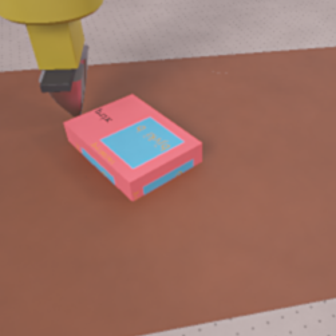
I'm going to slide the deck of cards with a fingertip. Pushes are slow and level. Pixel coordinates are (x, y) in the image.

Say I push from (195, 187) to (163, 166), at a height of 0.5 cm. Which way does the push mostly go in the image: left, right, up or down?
left

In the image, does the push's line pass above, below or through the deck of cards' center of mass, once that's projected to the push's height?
Through it

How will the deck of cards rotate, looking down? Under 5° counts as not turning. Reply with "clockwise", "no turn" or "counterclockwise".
no turn
